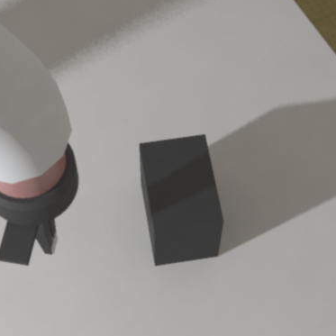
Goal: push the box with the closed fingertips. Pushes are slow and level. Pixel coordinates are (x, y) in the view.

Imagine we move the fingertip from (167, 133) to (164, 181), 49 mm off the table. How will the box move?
It slides, and turns counterclockwise by about 15° (seen from above).
